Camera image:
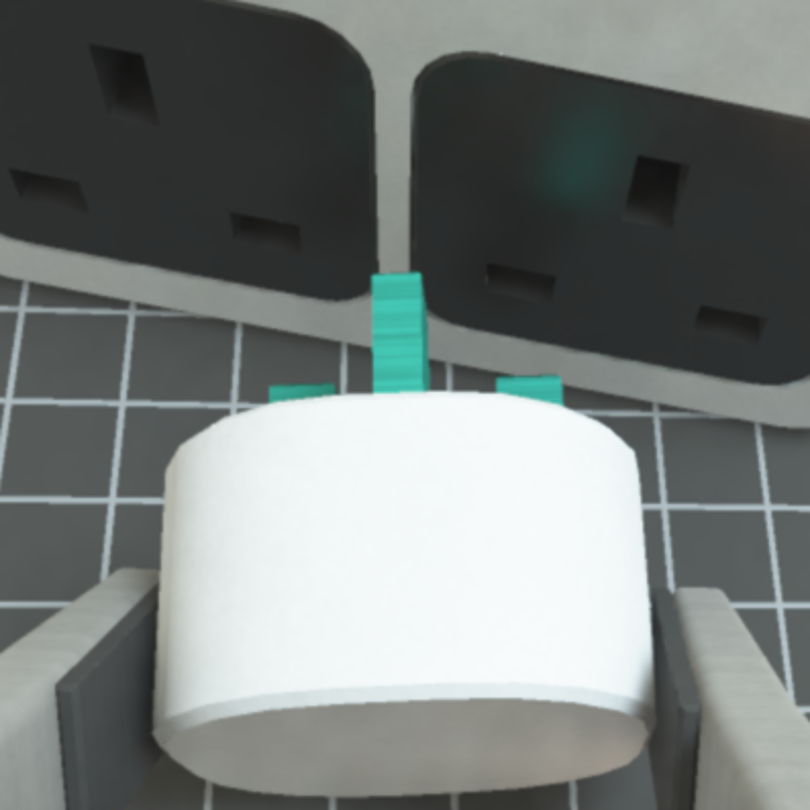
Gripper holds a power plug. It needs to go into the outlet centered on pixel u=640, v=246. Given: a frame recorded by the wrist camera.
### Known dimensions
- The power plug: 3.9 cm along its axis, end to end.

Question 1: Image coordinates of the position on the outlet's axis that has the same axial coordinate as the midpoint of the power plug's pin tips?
[621, 369]

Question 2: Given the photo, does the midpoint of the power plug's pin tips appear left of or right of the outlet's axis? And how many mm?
Left, 20 mm

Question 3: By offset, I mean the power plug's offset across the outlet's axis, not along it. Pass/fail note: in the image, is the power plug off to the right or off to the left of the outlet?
Off to the left

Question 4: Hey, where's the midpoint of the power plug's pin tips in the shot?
[409, 338]

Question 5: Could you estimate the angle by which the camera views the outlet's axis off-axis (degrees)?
51°

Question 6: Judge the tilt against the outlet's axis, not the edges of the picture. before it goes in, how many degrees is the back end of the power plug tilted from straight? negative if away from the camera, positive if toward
-4°

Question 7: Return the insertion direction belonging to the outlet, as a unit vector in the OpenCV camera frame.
[0.15, -0.90, 0.41]

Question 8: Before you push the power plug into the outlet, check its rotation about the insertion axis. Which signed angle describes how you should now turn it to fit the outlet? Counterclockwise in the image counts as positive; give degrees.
-5°

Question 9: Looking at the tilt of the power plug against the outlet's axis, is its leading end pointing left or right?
Left

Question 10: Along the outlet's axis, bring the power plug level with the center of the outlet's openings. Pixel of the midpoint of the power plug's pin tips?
[438, 217]

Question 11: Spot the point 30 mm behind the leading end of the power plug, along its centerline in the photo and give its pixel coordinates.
[414, 653]

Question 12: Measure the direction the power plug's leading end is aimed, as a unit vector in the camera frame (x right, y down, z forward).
[-0.05, -0.94, 0.32]
